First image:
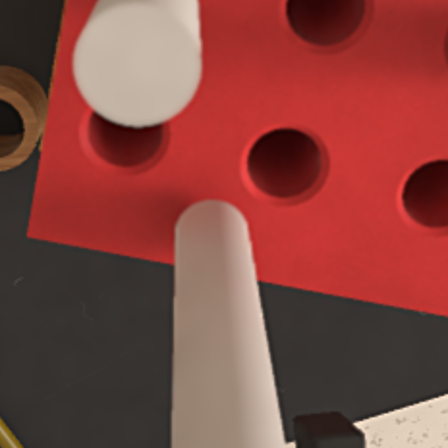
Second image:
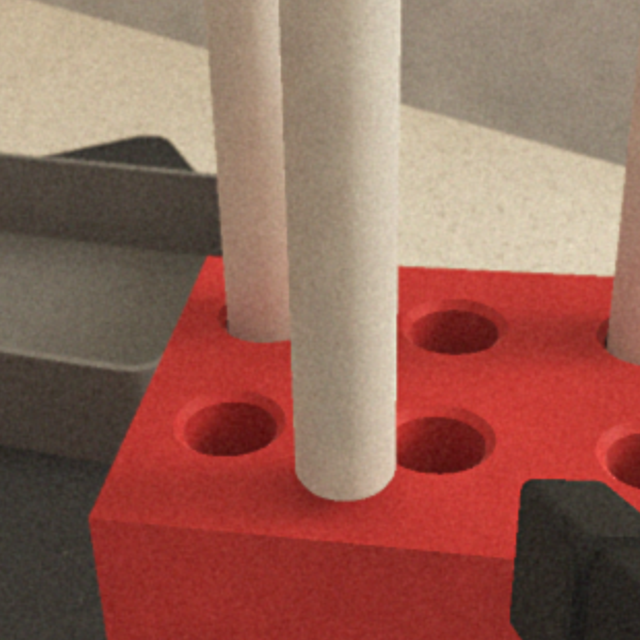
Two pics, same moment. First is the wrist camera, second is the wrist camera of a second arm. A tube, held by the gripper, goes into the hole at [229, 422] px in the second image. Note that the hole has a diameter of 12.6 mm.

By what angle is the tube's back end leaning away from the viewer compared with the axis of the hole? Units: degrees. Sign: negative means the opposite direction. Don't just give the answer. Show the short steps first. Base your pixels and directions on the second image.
If it were straight, the tube would be seen about 52° from end-on
It's seen about 53° from end-on
Its back end leans 53 - 52 = 1° away from the viewer, so its tip points toward the viewer
So: 1
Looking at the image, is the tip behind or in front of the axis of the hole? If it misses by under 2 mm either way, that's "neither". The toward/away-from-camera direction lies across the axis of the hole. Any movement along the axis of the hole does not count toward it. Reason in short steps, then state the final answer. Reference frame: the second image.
The second image: tip at [345, 473], hole at [229, 422]
The first image: tip at [211, 231], hole at [124, 133]
Let g be the gap along the axis, d the offset away from the second image's camera, and s the offset to the right in the second image
s ≈ 14.2 mm
In the second image it looks -7.2 mm out along the axis: 0.81 g + 0.58 d - 0.03 s = -7.2
In the first image it looks 13.0 mm out along the axis: 0.33 g - 0.92 d - 0.2 s = 13.0
Solving: g = 3.2 mm, d = -16.1 mm
So: in front
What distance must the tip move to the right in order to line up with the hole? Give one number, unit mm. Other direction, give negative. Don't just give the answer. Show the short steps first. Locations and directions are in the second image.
Tip at [345, 473], hole at [229, 422]
Gap along the axis ≈ 3.1 mm
Pushed straight in, it lands at [345, 493]
Its miss has a component of 112.3 px to the right
Scale that way ≈ 7.9 px/mm
Offset = 112.3 / 7.9 = 14.2 mm
So: -14.2
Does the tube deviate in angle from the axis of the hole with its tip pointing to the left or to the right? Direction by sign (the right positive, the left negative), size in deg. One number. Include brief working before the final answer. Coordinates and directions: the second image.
Tip at [345, 473]
50 mm back along its center line: [340, 76]
If it were straight, that would be at [337, 81]
The difference has a component of 3.5 px to the right
At about 9.97 px/mm, that's 3.5 / 9.97 = 0.4 mm
Its back end leans asin(0.4 / 50) = 0° that way
So: 0
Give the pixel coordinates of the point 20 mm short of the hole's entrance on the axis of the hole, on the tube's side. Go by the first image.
[115, 179]
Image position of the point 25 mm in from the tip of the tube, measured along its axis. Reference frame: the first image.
[216, 303]
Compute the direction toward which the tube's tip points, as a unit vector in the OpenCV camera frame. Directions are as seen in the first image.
[-0.01, -0.30, 0.95]
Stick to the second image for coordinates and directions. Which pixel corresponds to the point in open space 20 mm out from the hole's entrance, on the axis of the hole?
[219, 291]
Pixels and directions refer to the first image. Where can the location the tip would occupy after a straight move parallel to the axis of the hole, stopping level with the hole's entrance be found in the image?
[210, 223]
